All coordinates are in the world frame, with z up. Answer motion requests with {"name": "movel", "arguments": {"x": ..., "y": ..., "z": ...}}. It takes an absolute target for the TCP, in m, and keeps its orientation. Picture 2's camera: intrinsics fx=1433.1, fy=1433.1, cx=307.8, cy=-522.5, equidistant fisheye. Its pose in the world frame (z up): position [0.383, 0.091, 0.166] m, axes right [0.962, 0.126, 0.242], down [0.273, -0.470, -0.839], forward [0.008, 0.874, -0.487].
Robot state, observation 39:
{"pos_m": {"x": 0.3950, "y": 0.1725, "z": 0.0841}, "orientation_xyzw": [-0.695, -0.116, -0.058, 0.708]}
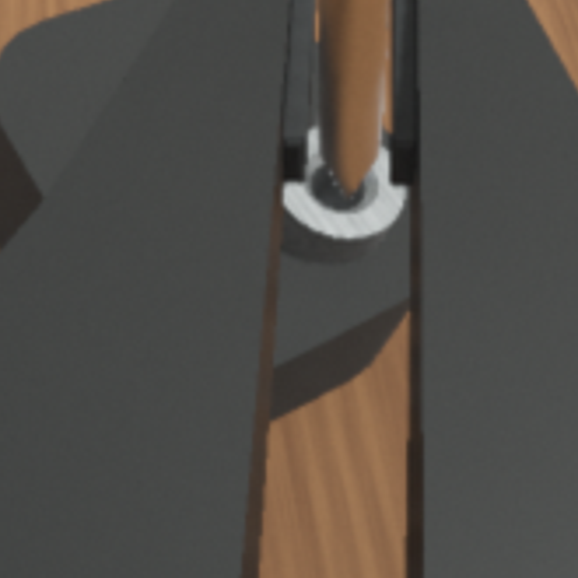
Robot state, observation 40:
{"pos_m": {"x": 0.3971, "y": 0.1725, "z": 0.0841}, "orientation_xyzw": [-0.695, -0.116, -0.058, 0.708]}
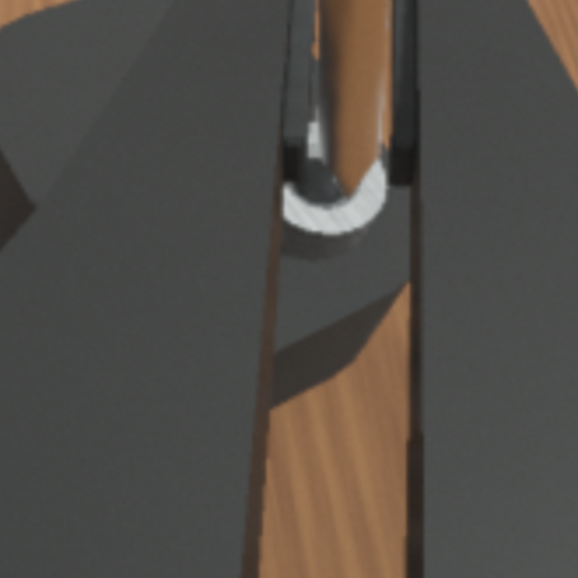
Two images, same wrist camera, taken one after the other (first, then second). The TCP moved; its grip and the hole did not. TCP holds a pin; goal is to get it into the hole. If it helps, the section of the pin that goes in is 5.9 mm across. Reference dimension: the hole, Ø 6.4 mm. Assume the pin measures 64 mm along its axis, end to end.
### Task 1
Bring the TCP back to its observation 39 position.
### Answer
{"name": "movel", "arguments": {"x": 0.3950, "y": 0.1725, "z": 0.0841}}
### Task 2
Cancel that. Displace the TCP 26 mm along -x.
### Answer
{"name": "movel", "arguments": {"x": 0.3711, "y": 0.1725, "z": 0.0841}}
